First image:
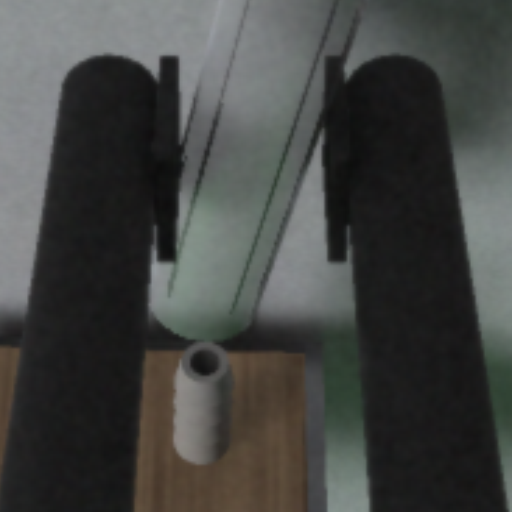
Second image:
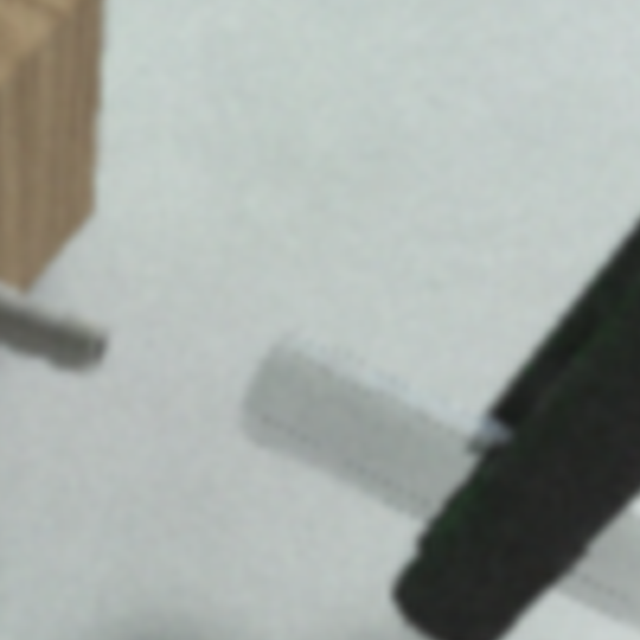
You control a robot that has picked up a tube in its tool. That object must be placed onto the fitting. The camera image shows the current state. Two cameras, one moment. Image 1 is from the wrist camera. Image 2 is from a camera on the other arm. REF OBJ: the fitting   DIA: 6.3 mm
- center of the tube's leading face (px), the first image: (202, 293)
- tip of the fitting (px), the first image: (205, 362)
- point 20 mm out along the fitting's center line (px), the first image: (209, 255)
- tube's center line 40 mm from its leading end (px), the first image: (286, 20)
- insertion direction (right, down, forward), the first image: [-0.04, 0.59, 0.80]
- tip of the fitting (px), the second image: (98, 351)
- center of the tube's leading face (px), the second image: (270, 384)
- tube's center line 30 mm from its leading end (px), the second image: (558, 521)
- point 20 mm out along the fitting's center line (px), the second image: (286, 418)
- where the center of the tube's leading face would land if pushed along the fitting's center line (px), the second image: (102, 325)
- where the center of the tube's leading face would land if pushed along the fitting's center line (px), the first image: (199, 386)

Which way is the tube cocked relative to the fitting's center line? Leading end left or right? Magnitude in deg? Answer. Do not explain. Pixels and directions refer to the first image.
left, 8 degrees

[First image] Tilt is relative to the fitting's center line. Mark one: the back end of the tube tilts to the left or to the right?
right

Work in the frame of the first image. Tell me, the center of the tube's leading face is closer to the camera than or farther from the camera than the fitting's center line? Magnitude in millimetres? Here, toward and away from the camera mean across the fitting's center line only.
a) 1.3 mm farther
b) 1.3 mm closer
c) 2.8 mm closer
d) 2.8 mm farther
c

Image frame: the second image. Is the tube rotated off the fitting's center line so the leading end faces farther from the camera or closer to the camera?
farther

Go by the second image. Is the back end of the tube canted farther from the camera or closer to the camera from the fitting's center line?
closer
